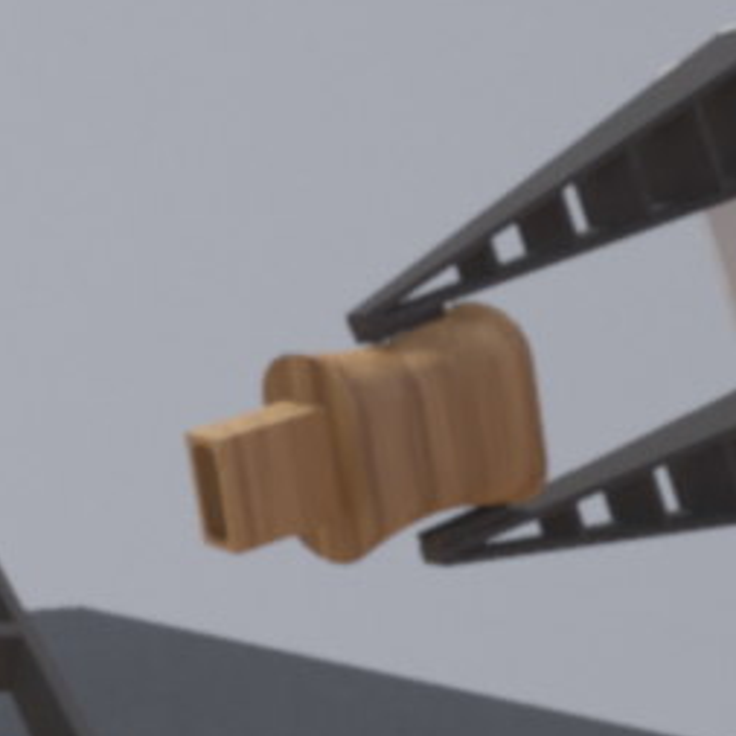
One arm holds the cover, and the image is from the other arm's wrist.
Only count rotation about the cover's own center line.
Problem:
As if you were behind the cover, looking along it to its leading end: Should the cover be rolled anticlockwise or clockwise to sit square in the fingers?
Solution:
Clockwise
